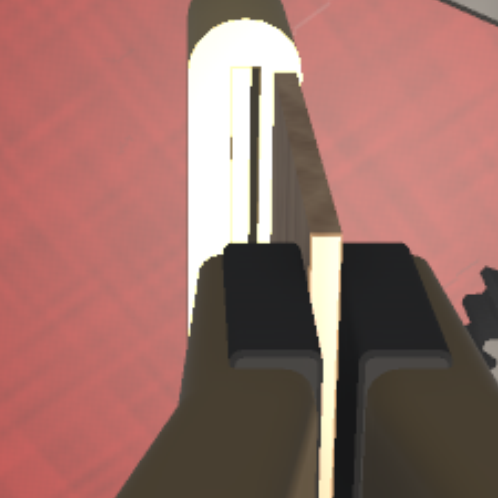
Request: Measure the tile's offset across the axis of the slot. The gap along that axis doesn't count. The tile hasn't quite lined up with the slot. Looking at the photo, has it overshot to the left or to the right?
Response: It has overshot to the right.
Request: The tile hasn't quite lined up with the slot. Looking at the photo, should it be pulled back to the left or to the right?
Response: It should be pulled back to the left.
